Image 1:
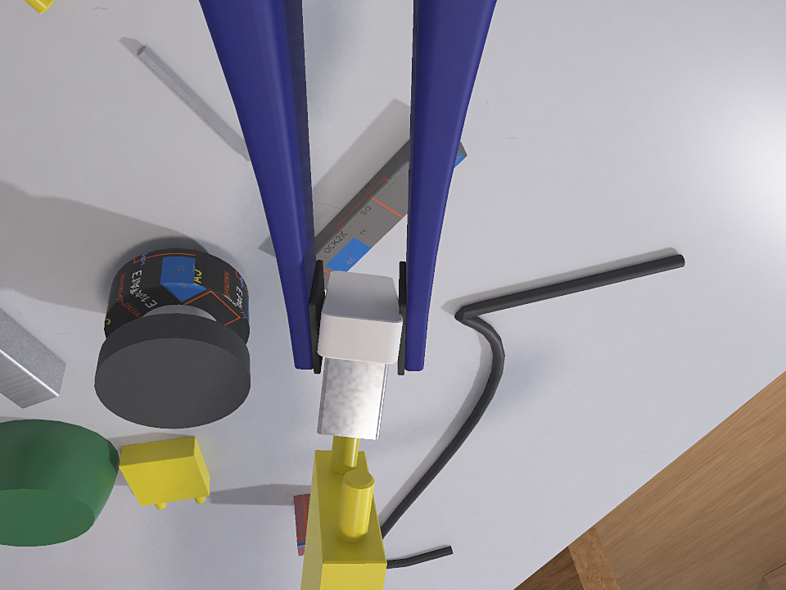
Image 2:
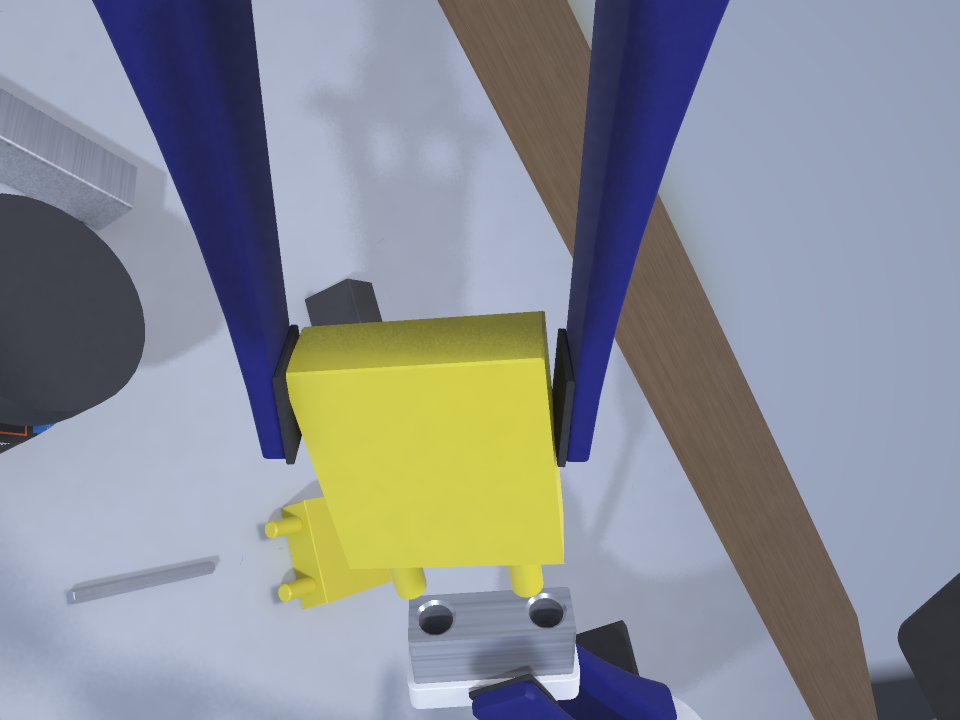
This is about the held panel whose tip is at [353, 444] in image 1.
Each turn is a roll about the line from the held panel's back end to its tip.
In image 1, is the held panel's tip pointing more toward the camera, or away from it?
Toward

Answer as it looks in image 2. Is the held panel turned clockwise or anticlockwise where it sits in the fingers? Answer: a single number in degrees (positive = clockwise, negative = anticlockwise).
4
